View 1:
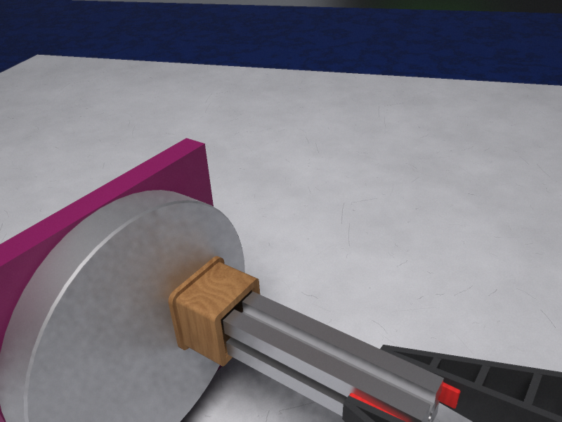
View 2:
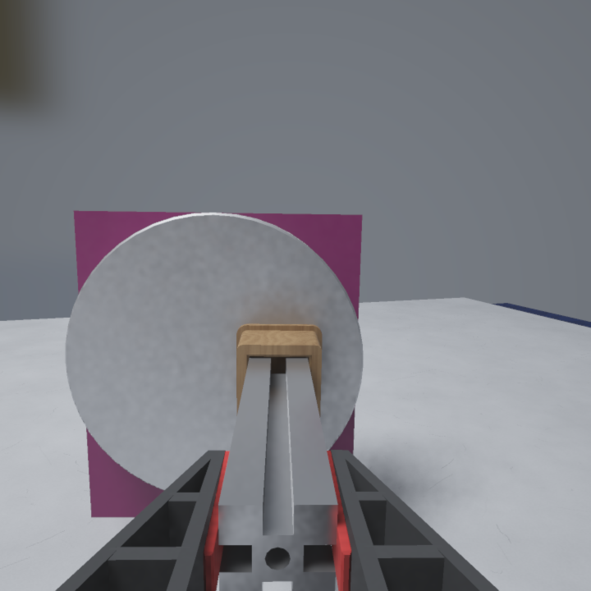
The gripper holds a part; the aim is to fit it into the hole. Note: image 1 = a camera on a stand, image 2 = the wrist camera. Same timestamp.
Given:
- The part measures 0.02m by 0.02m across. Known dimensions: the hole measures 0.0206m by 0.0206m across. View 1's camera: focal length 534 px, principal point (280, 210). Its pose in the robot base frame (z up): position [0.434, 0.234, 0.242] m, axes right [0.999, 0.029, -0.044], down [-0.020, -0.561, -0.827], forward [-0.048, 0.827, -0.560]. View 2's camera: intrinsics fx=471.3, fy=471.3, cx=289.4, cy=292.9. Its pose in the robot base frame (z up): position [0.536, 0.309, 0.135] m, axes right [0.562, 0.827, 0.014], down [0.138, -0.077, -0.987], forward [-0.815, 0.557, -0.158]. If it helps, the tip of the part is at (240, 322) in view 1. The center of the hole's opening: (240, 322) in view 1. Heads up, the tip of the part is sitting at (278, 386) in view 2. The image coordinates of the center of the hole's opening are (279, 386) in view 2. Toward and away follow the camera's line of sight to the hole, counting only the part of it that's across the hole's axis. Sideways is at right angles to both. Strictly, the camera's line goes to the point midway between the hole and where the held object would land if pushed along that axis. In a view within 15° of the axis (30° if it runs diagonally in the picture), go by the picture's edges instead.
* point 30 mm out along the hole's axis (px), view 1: (299, 351)
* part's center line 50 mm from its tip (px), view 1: (344, 374)
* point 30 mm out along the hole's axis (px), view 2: (278, 423)
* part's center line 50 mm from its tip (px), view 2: (278, 459)
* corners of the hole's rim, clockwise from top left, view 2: (249, 357), (309, 357), (308, 414), (249, 414)
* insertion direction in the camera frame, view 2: [-0.02, -0.16, 0.99]
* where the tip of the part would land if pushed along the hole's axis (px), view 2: (278, 386)
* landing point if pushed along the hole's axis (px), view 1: (240, 322)
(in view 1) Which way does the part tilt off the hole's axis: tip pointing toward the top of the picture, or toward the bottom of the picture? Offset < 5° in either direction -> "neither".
neither
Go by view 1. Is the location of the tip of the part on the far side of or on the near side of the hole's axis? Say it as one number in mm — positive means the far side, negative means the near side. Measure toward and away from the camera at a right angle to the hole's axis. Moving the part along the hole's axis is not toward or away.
0
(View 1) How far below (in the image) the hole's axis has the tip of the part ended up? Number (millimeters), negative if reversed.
0
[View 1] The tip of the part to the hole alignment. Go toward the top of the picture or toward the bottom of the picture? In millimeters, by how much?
0 mm
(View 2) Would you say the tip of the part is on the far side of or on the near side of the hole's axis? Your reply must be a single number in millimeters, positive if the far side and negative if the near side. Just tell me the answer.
0
